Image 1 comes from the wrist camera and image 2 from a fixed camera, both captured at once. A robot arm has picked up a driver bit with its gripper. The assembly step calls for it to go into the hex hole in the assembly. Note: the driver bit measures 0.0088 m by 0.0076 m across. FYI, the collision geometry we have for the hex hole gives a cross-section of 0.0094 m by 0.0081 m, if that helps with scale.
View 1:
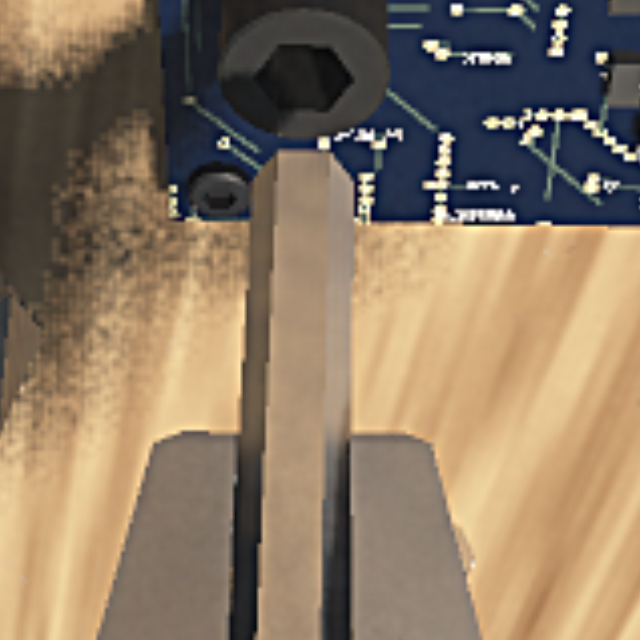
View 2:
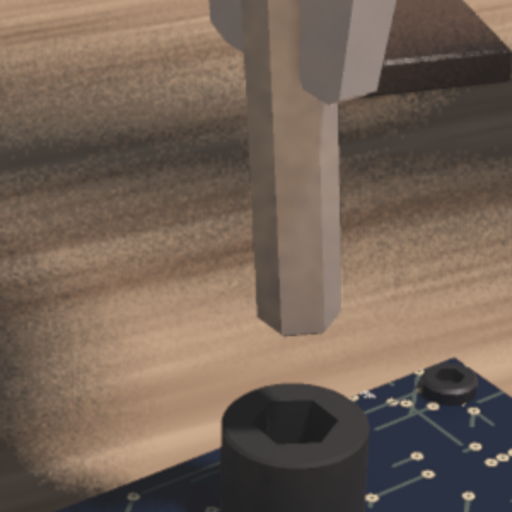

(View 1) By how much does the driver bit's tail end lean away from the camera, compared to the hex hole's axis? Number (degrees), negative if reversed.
3.5
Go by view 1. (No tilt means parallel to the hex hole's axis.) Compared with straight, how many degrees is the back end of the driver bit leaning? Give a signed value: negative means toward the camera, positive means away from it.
+3.5°
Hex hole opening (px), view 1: (303, 78)
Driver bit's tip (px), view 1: (303, 176)
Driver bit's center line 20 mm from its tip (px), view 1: (297, 360)
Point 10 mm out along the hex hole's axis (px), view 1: (302, 153)
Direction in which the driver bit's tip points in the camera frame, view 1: [-0.02, -0.73, 0.68]
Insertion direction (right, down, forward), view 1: [-0.03, -0.69, 0.73]
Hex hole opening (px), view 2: (295, 421)
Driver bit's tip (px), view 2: (299, 317)
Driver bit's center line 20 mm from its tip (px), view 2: (293, 145)
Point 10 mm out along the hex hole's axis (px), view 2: (297, 342)
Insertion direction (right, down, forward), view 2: [-0.03, 0.85, 0.53]
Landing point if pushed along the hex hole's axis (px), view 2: (296, 422)
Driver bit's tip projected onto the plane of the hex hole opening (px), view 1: (305, 78)
